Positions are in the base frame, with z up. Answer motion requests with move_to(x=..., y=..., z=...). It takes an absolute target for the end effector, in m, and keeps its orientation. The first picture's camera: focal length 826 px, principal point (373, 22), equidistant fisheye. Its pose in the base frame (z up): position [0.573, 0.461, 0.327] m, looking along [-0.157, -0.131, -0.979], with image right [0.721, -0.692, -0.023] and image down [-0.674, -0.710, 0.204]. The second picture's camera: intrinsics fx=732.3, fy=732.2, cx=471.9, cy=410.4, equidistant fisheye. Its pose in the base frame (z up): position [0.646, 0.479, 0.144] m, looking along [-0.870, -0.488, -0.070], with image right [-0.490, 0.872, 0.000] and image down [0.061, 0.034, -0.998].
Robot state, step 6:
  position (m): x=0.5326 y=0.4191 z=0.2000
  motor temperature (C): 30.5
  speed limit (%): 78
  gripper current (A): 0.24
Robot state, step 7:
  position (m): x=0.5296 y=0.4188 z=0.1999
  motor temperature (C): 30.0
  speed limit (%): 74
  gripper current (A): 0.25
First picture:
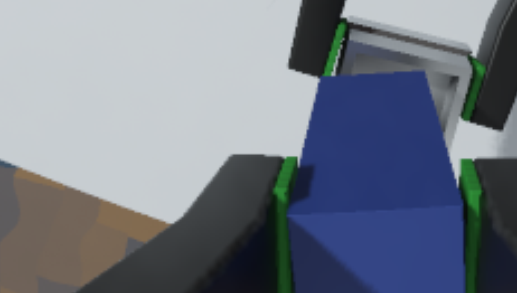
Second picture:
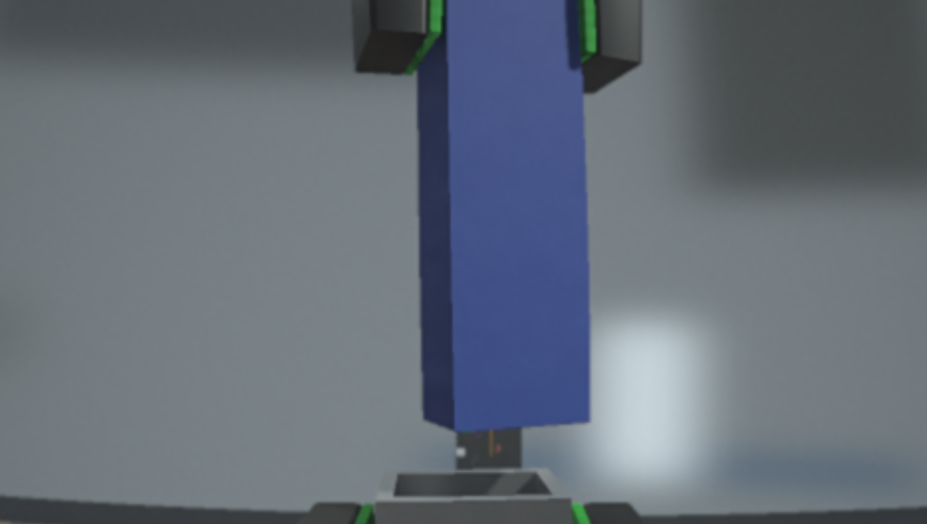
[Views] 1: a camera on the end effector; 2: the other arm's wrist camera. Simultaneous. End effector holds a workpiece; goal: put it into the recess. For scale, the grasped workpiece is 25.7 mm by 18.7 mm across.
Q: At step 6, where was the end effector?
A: x=0.5326 y=0.4191 z=0.2000
